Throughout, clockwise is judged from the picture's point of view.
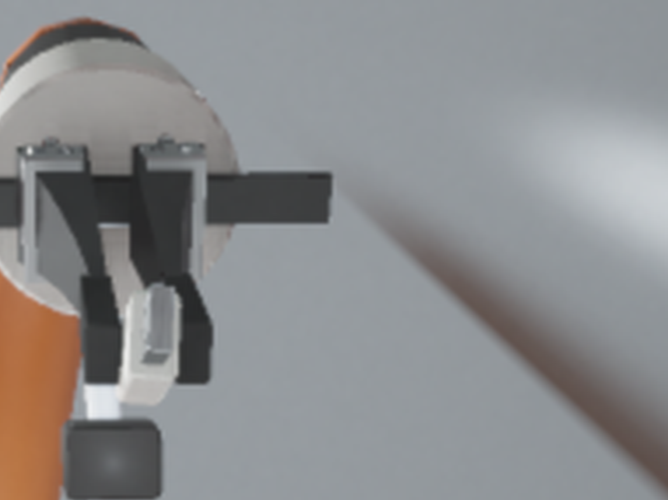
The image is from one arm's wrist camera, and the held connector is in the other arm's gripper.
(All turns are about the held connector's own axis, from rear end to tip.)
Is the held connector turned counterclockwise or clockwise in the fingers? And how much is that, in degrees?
Clockwise, 6 degrees
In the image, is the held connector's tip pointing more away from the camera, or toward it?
Toward
